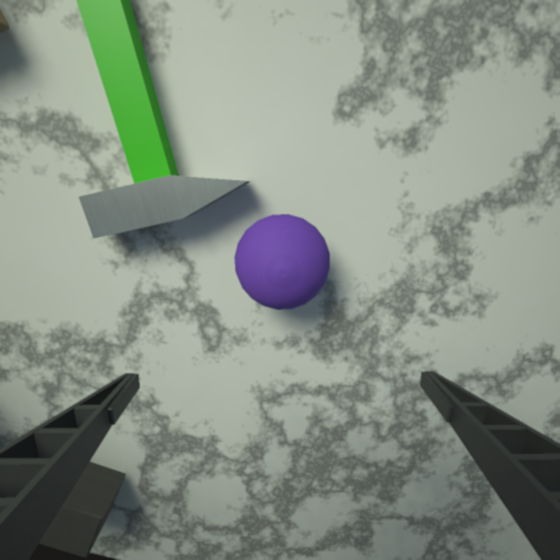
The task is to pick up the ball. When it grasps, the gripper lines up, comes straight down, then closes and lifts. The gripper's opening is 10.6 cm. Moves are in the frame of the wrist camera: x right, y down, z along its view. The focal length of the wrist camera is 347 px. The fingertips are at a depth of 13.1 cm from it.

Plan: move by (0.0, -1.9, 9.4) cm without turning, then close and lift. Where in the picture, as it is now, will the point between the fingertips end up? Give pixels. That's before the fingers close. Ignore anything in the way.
(279, 308)

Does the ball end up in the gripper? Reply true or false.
false
